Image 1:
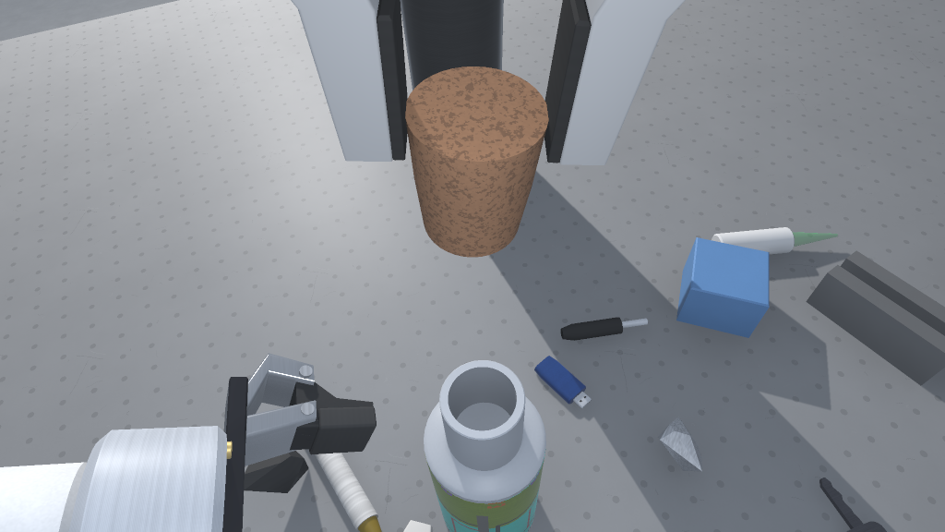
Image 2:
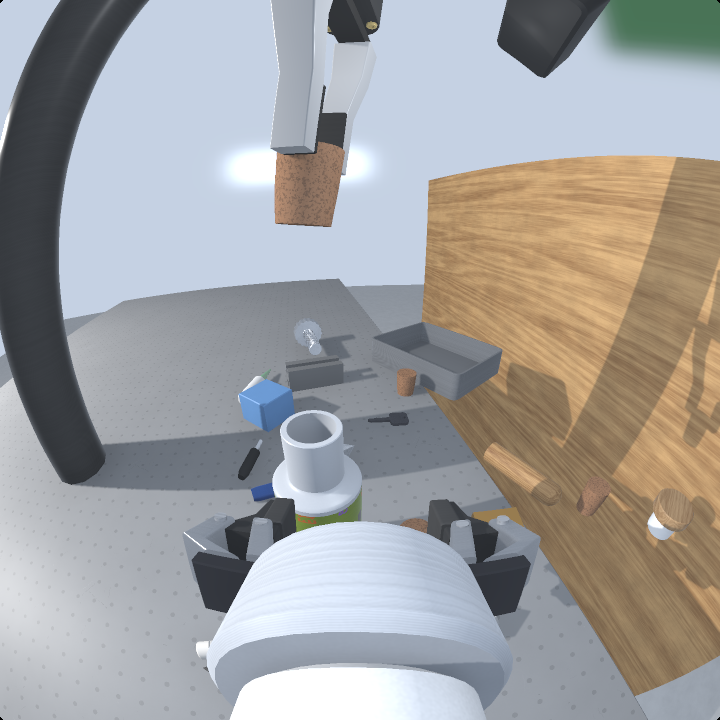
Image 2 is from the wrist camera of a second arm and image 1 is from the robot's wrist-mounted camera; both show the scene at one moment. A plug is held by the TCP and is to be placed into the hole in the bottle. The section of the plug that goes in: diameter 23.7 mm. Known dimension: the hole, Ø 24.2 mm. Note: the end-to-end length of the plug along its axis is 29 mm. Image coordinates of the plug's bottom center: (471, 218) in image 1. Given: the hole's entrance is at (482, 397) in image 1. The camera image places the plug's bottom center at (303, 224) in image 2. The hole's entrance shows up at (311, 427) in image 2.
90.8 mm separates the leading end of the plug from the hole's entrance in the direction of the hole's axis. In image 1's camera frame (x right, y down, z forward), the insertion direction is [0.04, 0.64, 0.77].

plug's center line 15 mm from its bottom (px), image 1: (474, 169)
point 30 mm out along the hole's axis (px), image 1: (479, 353)
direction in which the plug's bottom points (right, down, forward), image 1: [-0.04, 0.57, 0.82]
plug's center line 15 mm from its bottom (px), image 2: (306, 186)
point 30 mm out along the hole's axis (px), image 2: (306, 371)
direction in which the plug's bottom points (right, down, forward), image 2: [-0.10, 0.92, 0.37]
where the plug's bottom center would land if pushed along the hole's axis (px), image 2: (314, 427)
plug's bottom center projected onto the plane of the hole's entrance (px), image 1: (482, 401)
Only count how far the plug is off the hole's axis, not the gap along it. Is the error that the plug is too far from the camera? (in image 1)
No
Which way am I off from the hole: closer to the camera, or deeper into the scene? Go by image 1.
Closer to the camera.
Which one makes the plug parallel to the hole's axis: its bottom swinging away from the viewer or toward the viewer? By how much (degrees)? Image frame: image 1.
4.9° toward
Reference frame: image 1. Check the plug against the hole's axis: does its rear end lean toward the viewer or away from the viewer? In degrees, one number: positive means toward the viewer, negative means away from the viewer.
4.9
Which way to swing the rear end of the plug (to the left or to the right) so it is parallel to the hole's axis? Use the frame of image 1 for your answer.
left
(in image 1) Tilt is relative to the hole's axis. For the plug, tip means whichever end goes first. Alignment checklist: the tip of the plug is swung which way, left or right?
left
